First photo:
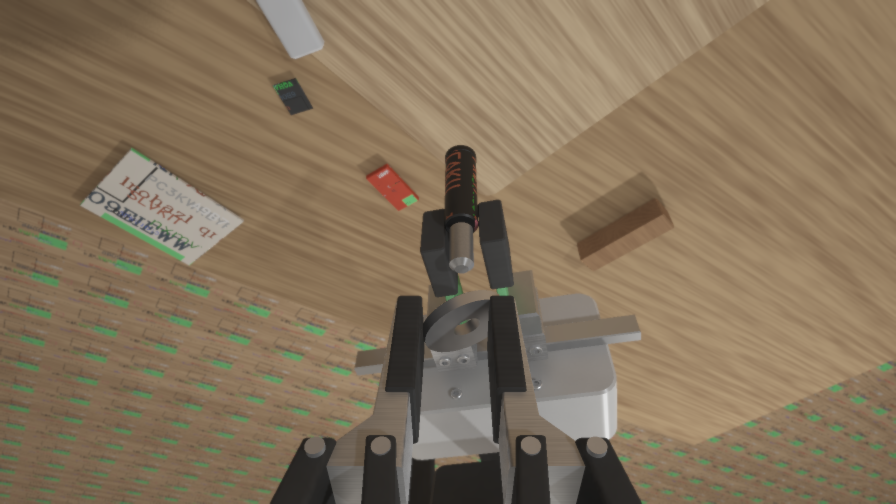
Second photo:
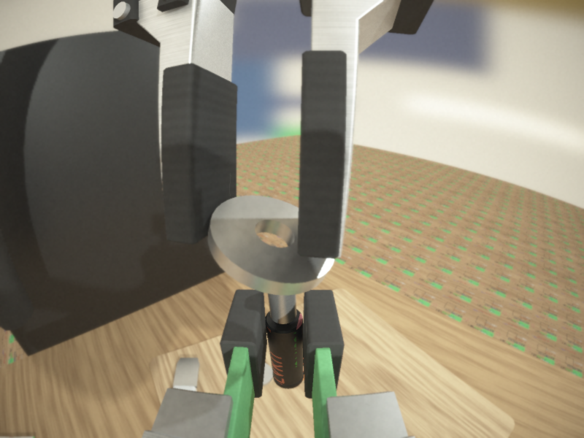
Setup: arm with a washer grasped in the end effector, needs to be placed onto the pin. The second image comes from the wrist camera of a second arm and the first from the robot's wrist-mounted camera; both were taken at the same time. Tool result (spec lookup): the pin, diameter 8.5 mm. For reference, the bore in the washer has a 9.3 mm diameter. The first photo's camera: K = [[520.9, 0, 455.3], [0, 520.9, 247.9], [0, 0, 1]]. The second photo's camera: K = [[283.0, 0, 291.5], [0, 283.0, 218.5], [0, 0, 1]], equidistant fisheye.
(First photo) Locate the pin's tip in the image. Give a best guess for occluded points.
[461, 269]
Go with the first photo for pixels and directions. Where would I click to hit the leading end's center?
[462, 317]
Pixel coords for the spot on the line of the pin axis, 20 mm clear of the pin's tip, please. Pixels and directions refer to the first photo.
[462, 319]
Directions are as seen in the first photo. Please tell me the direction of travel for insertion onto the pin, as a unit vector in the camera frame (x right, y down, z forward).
[0.00, -0.76, 0.64]
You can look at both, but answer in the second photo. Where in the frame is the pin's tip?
[280, 271]
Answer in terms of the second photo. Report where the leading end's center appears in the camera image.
[269, 245]
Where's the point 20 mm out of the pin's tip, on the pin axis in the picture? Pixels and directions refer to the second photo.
[276, 207]
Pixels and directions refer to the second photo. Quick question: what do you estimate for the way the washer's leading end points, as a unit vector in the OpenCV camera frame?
[-0.33, 0.77, 0.54]
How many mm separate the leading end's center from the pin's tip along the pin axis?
14 mm
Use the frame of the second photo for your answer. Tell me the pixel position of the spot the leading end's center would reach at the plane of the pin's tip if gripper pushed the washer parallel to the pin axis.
[274, 290]
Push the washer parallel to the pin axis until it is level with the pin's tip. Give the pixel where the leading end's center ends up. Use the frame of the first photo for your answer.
[462, 282]
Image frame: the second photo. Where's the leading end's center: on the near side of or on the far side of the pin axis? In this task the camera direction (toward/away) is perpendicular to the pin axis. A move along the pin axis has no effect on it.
Near side
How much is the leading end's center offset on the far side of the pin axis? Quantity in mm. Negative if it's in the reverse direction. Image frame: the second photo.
-7
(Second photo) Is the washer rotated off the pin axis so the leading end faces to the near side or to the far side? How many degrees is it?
Far side, 9°
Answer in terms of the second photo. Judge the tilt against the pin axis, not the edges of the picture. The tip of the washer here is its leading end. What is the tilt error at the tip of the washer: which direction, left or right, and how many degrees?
Left, 20°
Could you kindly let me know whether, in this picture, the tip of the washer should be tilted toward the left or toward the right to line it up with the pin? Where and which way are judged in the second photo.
The tip should be tilted toward the right.
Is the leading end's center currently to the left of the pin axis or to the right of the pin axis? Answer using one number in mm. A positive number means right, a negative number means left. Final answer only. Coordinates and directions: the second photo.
-2
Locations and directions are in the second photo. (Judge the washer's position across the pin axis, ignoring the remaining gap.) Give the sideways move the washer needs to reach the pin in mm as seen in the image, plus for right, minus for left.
+2 mm
